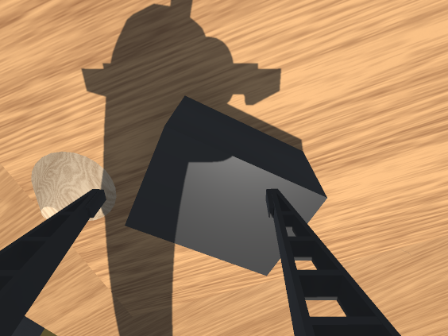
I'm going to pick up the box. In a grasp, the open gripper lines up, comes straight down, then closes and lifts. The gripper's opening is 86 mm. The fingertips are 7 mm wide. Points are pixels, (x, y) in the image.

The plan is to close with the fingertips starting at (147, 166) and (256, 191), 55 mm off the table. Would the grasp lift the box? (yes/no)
no
